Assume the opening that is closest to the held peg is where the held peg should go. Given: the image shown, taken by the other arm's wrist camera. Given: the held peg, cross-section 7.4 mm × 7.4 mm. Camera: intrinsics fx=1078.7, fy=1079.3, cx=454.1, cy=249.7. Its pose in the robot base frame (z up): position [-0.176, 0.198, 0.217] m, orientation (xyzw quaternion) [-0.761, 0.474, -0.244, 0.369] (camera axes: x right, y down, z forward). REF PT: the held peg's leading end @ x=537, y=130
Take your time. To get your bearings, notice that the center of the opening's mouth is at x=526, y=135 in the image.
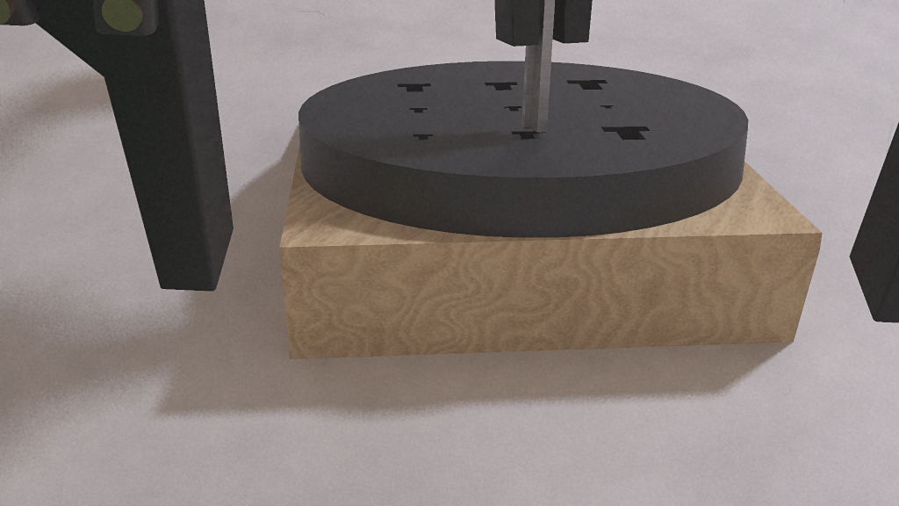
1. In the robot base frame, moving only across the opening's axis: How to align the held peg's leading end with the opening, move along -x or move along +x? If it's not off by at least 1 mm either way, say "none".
-x
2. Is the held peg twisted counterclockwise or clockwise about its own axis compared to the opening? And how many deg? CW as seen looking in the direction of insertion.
Counterclockwise, 14°
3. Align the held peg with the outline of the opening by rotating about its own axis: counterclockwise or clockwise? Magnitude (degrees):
Clockwise, 14°
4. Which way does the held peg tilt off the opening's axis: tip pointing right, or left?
Left
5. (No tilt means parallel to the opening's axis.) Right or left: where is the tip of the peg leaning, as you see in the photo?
left
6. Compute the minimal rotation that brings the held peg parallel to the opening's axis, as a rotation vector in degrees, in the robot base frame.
[-1, -1, 0]
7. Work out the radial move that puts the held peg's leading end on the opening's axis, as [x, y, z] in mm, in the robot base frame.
[-1.5, 2.8, 0.0]
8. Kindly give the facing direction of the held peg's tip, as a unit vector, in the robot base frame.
[-0.24, -0.11, -0.96]
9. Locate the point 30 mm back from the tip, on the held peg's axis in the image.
x=543, y=31
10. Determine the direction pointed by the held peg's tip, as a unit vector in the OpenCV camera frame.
[-0.03, 0.93, 0.37]
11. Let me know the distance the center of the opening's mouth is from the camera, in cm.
33.1 cm
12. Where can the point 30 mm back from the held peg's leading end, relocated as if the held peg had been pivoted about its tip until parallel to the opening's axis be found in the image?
x=540, y=31
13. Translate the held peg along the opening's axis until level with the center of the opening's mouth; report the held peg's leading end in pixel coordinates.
x=537, y=134
